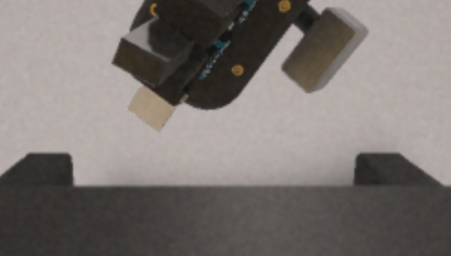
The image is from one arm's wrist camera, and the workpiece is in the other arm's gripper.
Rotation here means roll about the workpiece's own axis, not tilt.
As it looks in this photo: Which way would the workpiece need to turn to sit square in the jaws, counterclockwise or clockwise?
clockwise
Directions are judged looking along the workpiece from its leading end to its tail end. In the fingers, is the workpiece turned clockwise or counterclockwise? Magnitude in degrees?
counterclockwise, 8.3°
